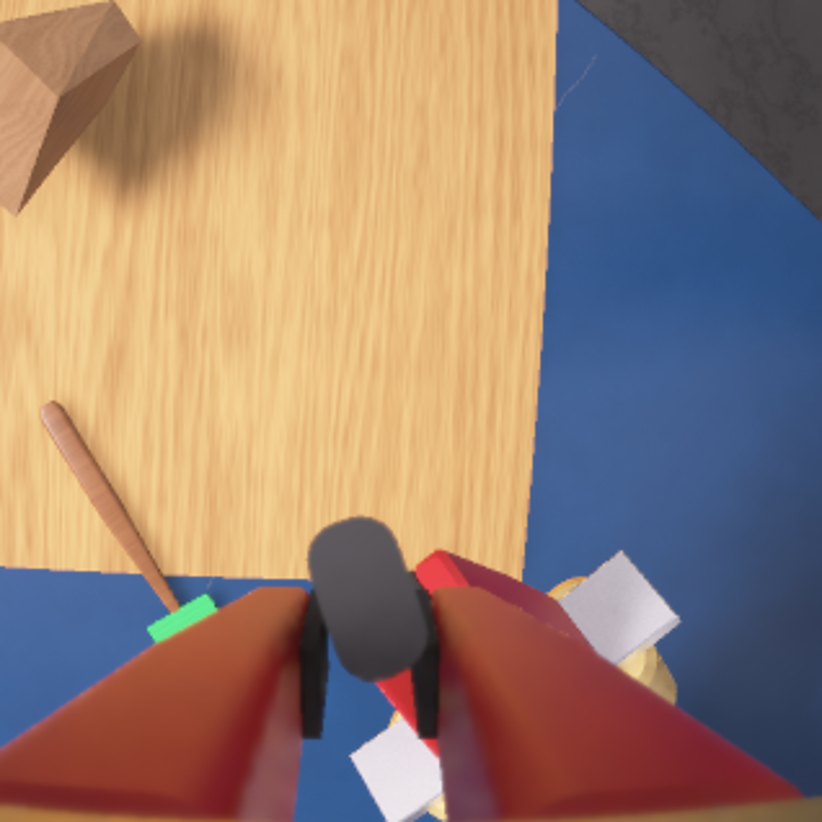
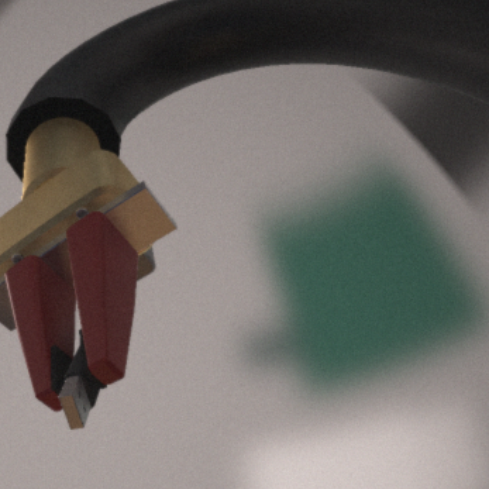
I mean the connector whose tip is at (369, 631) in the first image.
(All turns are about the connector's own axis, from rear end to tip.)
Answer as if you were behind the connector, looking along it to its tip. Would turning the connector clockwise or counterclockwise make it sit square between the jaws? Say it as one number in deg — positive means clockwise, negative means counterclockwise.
18
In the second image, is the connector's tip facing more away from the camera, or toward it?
Toward
